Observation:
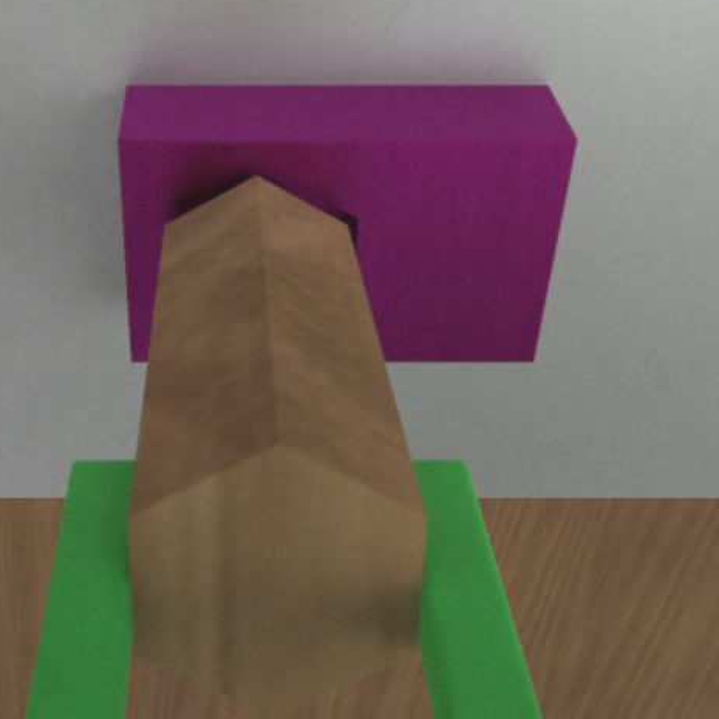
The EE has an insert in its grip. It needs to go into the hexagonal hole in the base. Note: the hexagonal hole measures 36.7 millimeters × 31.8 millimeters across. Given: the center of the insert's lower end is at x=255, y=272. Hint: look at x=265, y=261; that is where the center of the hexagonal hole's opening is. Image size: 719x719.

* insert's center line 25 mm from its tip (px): x=260, y=345
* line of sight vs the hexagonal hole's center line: 37 deg
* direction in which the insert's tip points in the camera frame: [0.00, -0.34, 0.94]
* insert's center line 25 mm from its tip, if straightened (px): x=259, y=373
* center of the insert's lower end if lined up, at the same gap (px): x=266, y=280
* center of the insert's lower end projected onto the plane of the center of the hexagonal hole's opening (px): x=254, y=253
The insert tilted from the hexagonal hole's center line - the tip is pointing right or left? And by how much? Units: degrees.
1 deg left
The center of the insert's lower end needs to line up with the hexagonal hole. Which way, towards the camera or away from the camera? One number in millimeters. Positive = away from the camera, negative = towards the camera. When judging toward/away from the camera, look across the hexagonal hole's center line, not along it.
2
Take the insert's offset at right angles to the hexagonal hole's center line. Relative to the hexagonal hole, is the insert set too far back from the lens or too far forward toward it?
Too far forward toward the lens, 2 mm.
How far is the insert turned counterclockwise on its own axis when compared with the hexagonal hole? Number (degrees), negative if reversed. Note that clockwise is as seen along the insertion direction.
0
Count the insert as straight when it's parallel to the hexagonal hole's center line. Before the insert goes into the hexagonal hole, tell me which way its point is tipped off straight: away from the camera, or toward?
Away
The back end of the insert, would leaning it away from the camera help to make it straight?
Yes
